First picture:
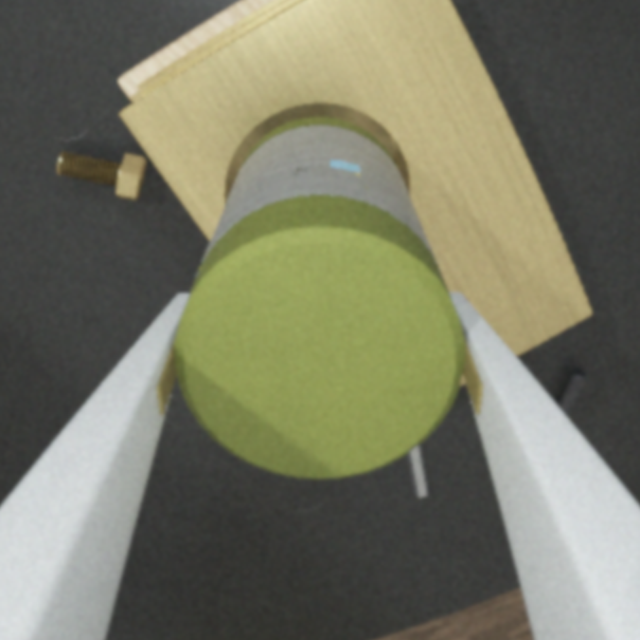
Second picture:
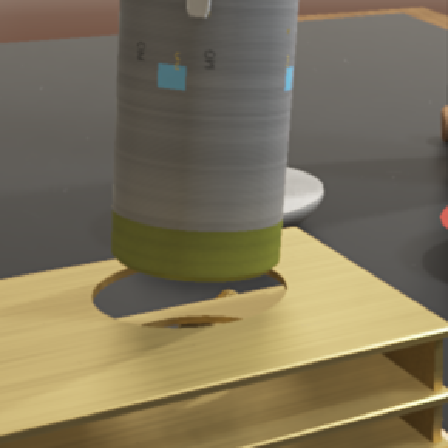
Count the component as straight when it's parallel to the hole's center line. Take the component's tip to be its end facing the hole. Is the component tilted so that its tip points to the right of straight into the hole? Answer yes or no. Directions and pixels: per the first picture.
yes
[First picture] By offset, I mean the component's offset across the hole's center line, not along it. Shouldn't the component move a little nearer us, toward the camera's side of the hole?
No
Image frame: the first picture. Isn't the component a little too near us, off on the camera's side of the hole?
Yes
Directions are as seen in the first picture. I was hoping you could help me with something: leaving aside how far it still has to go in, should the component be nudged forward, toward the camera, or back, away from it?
back
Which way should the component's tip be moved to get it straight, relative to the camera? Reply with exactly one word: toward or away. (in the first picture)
toward
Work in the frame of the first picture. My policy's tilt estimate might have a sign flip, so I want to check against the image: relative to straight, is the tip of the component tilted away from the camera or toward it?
The tip is tilted away from the camera.
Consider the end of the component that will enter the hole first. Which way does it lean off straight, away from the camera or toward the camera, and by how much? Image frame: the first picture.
Away from the camera, 6°
